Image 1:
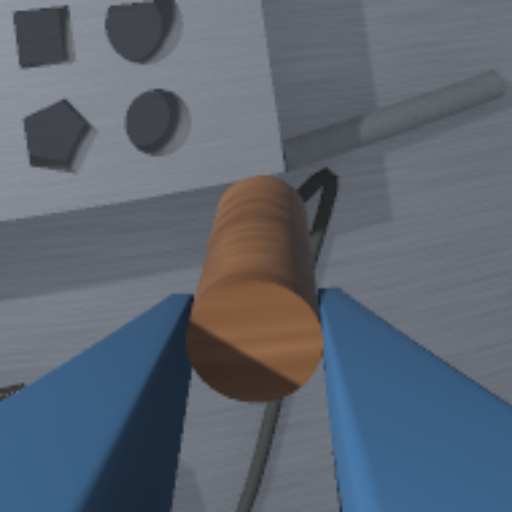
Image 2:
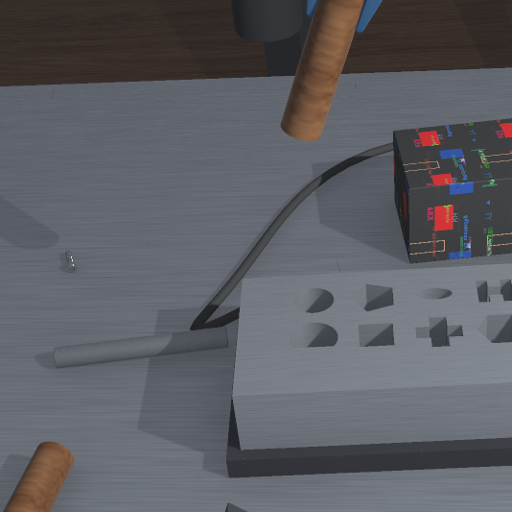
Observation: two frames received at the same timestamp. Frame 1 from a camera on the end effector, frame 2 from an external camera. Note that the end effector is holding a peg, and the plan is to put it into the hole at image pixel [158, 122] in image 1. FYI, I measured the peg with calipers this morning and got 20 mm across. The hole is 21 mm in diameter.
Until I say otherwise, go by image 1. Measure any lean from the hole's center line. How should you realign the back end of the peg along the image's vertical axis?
Tilt it up
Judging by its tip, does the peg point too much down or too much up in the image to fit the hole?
up
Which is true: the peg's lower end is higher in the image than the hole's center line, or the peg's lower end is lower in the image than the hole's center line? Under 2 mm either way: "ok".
Lower
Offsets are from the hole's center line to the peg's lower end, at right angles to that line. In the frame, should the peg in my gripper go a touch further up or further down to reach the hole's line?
up
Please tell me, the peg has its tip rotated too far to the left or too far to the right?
Too far to the right.
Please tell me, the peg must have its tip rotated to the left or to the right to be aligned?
To the left.
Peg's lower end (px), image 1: [261, 219]
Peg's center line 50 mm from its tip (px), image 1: [257, 295]
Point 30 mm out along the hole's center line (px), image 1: [182, 132]
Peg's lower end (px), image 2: [300, 129]
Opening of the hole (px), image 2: [313, 300]
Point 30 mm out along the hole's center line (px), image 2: [309, 253]
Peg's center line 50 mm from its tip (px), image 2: [330, 33]
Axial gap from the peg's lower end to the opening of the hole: 92.3 mm
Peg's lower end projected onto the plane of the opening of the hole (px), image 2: [314, 284]
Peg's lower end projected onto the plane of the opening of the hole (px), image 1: [164, 165]
